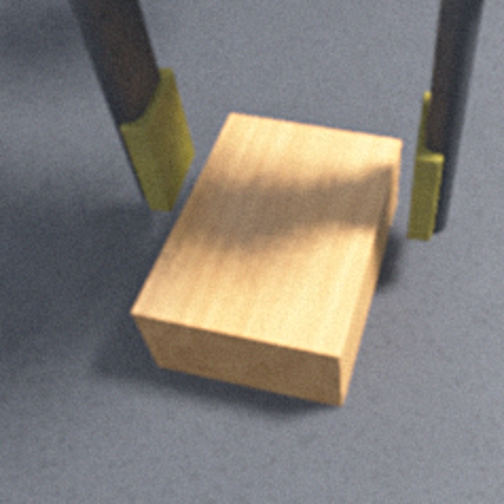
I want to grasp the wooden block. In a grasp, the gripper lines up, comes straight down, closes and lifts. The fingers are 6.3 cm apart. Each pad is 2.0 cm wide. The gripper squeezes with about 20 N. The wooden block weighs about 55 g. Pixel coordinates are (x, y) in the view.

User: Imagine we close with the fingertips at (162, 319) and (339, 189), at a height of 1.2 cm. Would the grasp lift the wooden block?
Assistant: No.
